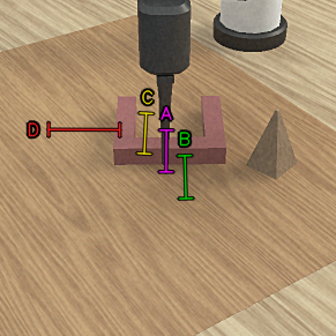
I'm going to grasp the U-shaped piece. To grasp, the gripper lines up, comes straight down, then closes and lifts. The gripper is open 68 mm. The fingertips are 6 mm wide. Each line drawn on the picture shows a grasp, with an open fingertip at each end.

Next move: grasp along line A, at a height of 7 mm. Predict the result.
It's held firmly, and lifts cleanly.
